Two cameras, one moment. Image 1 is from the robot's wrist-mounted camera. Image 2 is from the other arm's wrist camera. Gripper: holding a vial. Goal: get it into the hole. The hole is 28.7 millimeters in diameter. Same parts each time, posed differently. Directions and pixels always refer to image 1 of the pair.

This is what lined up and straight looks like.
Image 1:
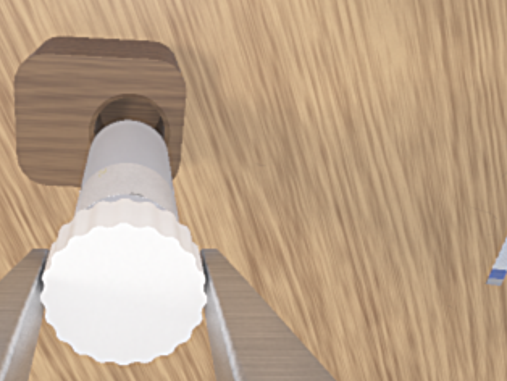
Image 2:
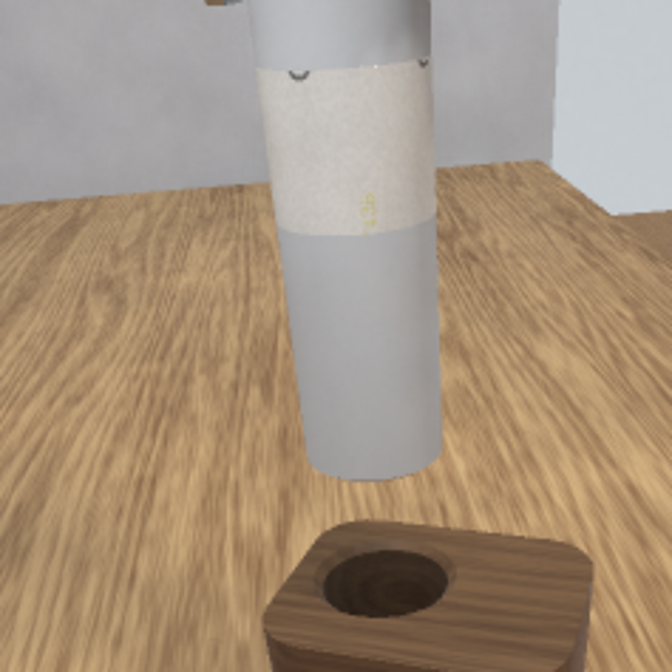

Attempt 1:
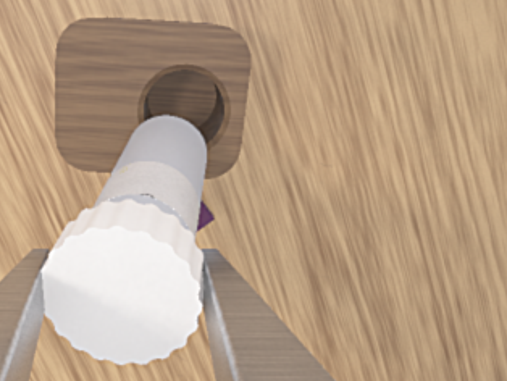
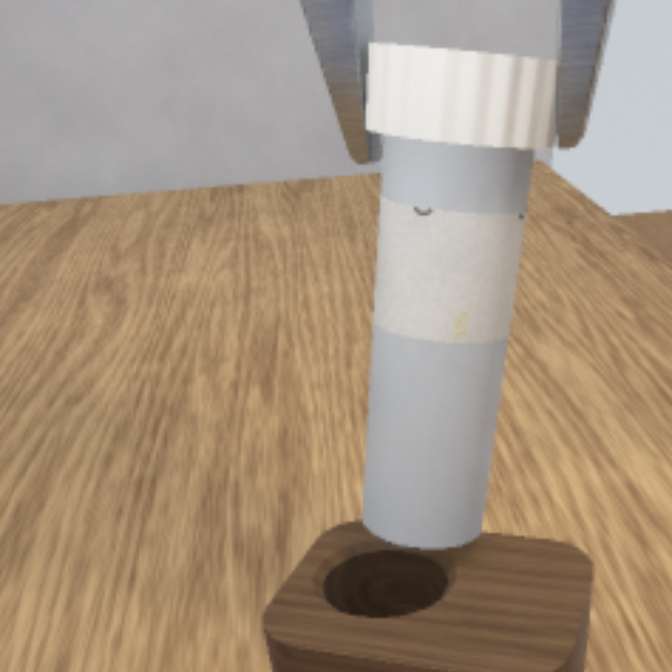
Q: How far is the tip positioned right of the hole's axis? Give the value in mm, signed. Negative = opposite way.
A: -6
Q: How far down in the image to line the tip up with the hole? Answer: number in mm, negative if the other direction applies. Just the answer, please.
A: -14
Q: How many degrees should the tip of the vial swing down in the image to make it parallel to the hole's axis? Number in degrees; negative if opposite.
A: 7
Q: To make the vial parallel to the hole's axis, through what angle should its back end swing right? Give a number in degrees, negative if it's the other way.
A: 6

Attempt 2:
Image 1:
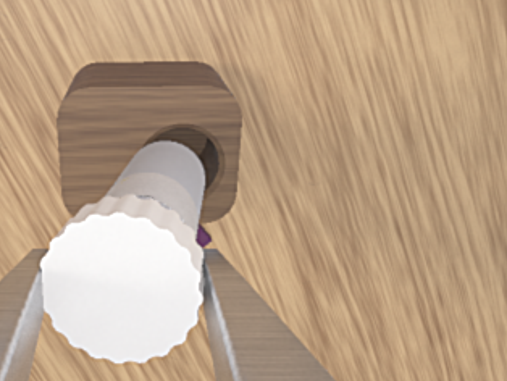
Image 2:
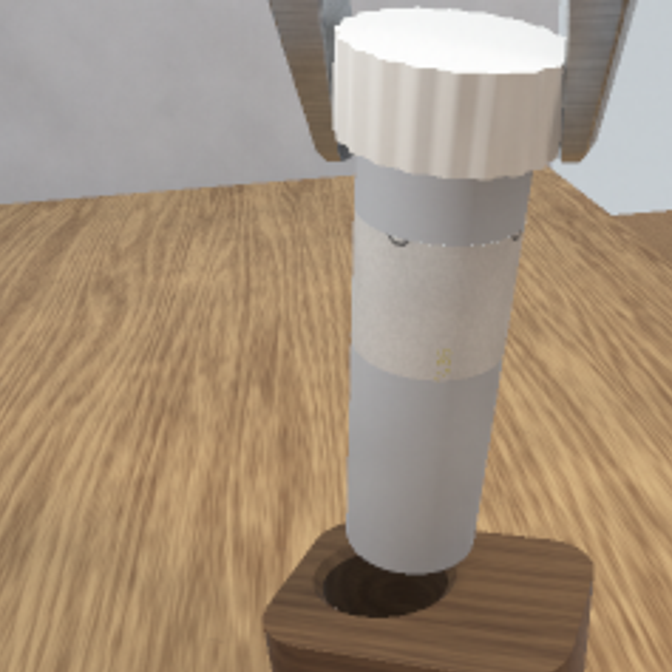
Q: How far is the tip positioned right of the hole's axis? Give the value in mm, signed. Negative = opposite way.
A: -6
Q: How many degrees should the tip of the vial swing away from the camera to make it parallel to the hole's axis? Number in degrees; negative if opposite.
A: -7
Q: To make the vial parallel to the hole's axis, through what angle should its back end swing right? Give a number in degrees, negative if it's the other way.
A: 8

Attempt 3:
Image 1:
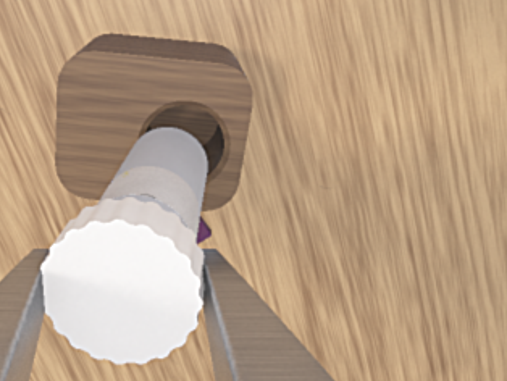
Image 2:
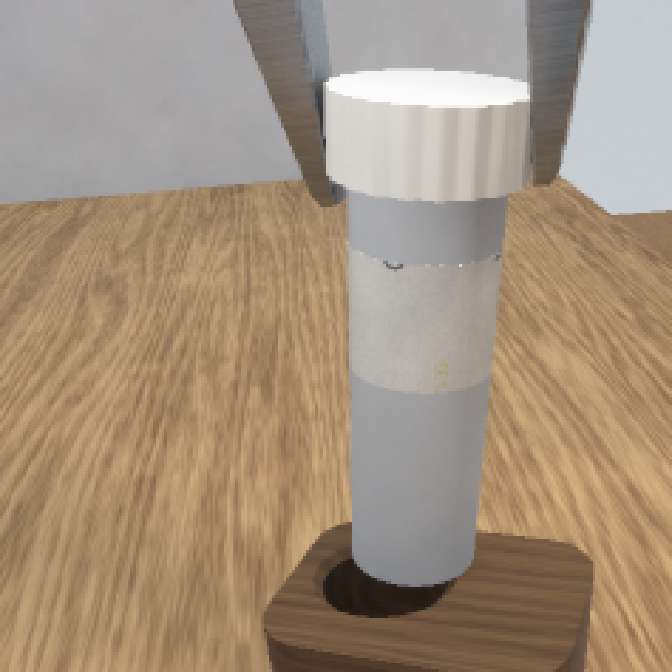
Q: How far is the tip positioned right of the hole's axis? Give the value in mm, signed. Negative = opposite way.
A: -5
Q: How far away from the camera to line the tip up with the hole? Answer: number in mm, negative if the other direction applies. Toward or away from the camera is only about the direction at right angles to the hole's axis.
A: -6
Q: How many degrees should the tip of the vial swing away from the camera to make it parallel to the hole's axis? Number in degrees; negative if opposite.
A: -1
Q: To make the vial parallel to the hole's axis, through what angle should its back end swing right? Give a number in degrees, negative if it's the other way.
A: 5

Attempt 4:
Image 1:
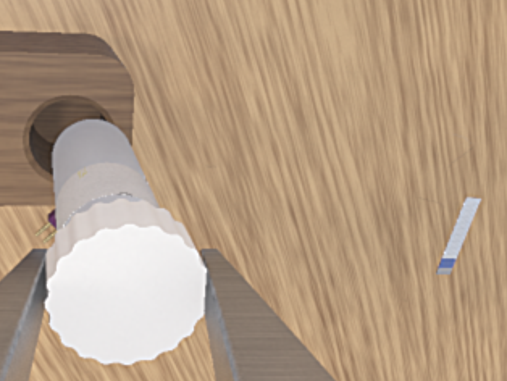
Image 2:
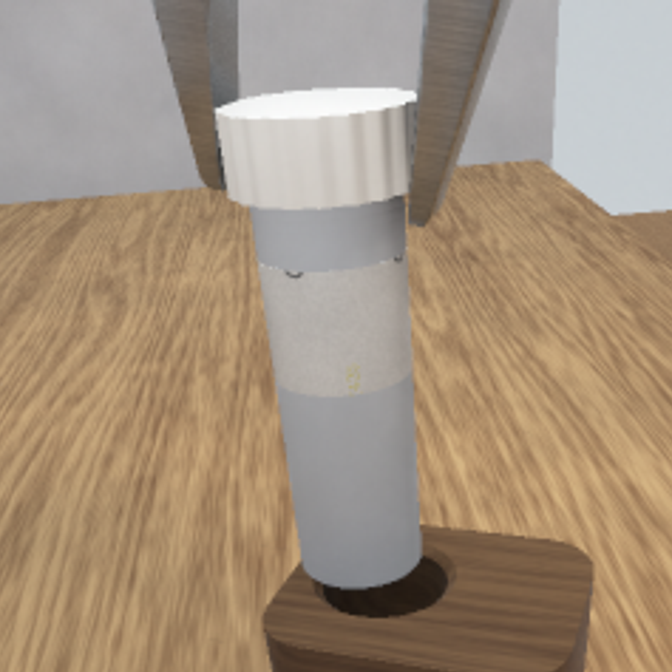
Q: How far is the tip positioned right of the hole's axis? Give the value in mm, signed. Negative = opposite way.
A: 6
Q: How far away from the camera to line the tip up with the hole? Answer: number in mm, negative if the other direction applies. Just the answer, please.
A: -7
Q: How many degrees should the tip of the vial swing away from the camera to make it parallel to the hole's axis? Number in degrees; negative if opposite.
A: 0
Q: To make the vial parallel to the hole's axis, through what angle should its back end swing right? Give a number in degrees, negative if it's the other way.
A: 0
